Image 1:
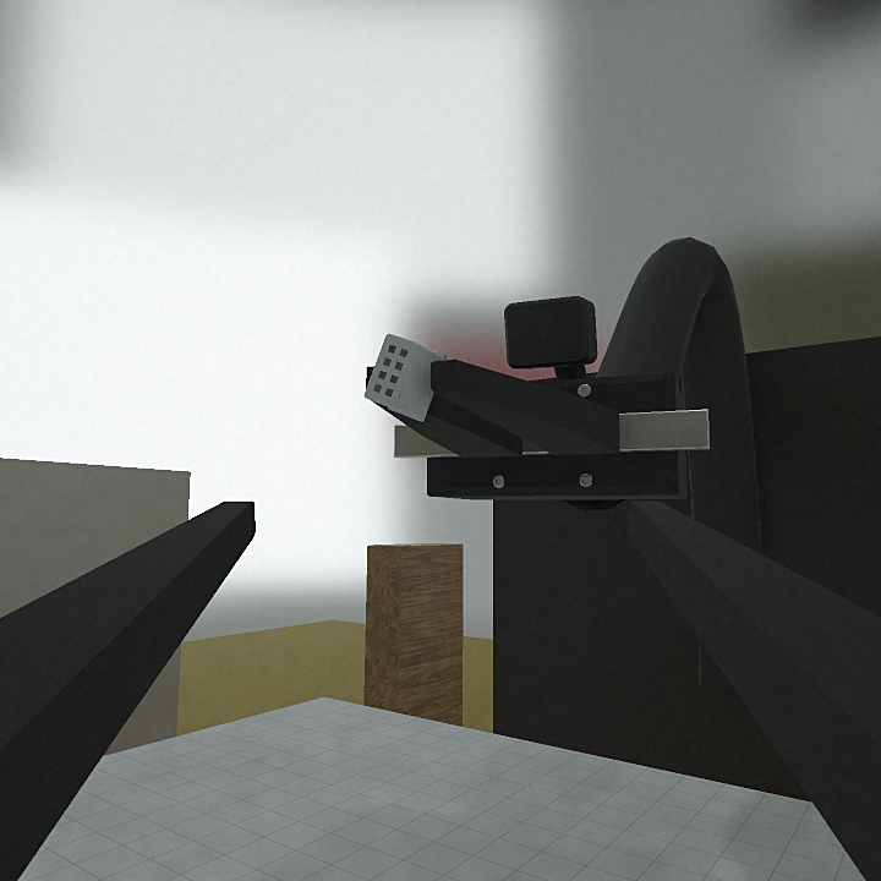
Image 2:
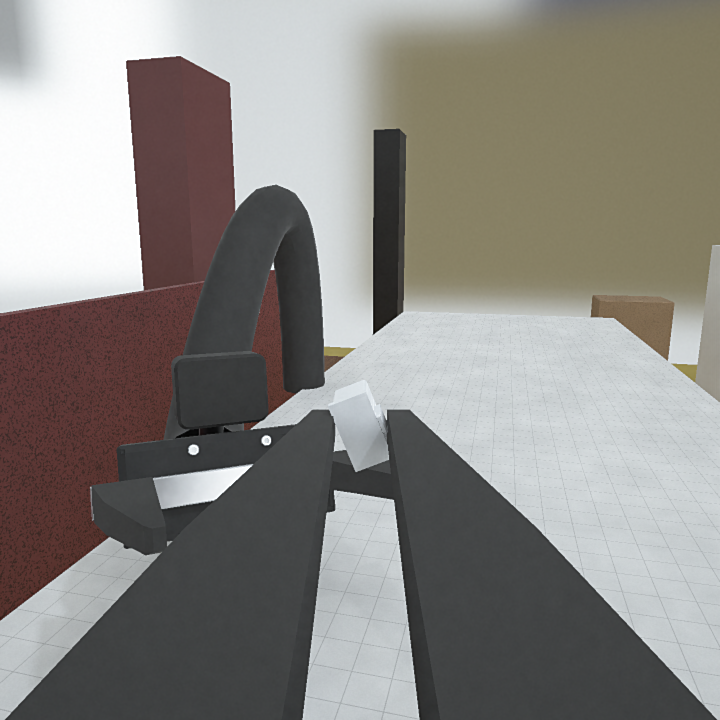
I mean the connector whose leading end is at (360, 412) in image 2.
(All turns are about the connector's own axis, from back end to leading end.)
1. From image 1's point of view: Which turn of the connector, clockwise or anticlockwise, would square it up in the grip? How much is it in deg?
Anticlockwise, 22°
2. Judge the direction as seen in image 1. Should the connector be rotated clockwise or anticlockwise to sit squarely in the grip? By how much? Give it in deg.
Anticlockwise, 22°
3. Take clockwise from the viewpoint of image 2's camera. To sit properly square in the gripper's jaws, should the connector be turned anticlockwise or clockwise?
Clockwise
